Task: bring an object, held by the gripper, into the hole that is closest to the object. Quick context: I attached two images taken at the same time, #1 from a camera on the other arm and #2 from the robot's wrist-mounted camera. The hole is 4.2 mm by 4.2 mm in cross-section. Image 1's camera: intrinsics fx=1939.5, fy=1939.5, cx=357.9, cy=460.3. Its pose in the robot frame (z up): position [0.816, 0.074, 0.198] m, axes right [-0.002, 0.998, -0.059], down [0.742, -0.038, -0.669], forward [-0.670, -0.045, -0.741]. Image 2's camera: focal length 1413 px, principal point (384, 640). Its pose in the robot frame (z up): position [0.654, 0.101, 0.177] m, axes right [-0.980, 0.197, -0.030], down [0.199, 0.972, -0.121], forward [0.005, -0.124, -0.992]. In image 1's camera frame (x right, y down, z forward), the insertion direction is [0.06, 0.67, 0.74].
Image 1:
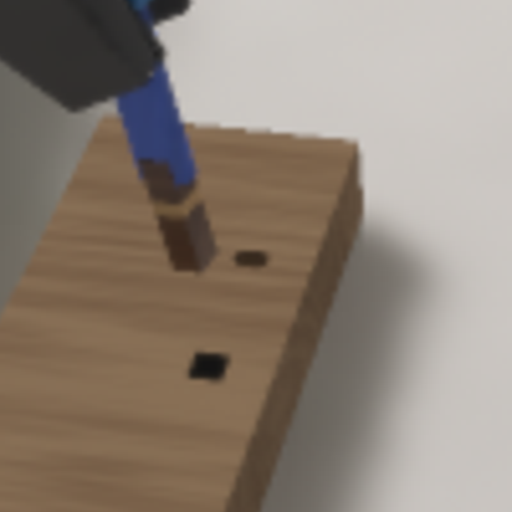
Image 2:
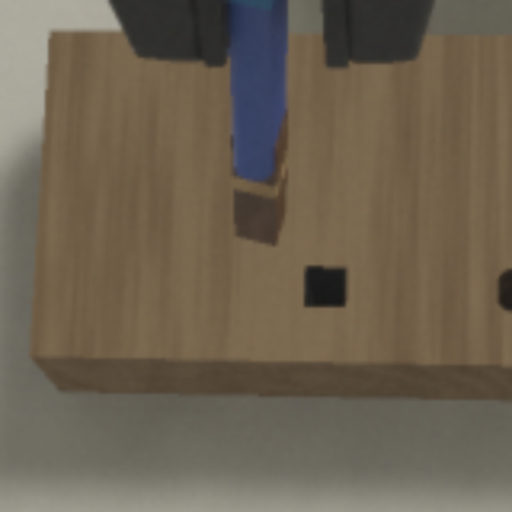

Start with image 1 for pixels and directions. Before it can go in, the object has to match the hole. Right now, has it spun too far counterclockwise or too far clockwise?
clockwise

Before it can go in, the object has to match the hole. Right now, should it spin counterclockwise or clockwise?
counterclockwise

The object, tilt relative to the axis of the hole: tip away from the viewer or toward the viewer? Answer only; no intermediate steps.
toward

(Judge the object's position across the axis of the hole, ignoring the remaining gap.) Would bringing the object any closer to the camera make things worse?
Yes

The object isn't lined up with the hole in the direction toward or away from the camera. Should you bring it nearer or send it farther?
Farther
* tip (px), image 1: (195, 262)
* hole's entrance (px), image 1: (208, 366)
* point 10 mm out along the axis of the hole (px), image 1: (198, 305)
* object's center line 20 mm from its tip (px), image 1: (146, 103)
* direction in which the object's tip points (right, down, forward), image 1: [0.20, 0.75, 0.63]
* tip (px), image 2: (260, 224)
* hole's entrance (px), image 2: (325, 287)
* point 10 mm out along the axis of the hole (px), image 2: (318, 248)
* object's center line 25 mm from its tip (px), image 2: (258, 27)
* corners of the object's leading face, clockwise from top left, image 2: (246, 202), (286, 212), (275, 247), (234, 237)
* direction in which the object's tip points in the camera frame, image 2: [-0.08, 0.29, 0.96]
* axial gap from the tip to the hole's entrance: 20.7 mm
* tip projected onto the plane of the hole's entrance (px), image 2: (284, 307)
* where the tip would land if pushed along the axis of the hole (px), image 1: (217, 393)
